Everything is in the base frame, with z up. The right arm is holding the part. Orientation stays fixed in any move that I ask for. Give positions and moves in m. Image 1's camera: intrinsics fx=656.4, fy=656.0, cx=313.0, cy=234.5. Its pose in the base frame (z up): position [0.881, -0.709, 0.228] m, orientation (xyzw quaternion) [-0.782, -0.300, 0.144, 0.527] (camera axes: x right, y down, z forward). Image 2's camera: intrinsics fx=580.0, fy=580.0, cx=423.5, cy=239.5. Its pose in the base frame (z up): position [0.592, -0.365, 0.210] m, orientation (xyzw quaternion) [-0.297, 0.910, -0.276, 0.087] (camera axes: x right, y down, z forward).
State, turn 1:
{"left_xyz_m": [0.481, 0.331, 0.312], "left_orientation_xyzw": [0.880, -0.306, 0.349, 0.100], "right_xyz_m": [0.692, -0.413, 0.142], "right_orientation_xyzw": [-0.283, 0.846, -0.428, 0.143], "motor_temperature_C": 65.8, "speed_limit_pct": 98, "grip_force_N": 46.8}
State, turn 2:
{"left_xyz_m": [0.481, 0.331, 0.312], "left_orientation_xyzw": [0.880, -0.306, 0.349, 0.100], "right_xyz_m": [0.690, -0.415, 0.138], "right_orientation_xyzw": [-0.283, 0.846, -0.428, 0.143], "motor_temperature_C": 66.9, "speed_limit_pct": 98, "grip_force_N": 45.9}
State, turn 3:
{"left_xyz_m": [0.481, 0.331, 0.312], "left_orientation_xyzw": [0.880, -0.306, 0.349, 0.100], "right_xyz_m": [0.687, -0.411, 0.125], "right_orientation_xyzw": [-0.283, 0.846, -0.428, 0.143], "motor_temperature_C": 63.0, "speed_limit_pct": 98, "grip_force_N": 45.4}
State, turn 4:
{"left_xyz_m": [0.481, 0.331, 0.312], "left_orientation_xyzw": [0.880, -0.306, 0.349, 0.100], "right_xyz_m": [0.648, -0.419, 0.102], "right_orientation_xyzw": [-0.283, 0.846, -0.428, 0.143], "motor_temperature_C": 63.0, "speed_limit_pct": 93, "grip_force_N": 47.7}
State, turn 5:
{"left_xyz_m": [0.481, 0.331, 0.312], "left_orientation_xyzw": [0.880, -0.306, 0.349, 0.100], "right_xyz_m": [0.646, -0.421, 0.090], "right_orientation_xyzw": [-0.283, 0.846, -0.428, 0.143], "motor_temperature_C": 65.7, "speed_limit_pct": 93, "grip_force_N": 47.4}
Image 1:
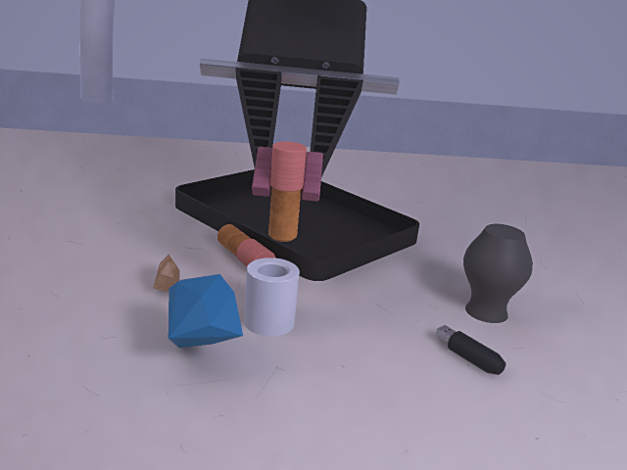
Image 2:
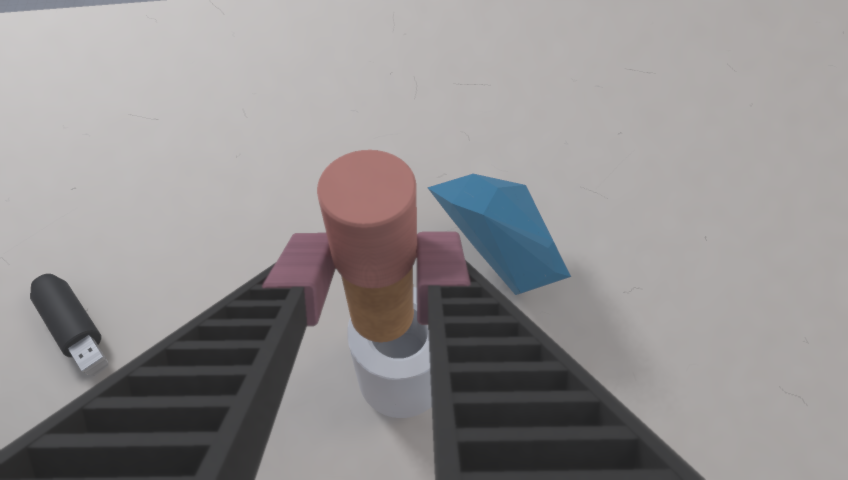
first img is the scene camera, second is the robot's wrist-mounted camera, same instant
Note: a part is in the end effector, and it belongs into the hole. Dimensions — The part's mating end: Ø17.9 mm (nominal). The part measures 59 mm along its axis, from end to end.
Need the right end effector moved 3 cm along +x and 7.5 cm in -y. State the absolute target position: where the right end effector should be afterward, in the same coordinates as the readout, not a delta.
[0.676, -0.496, 0.090]
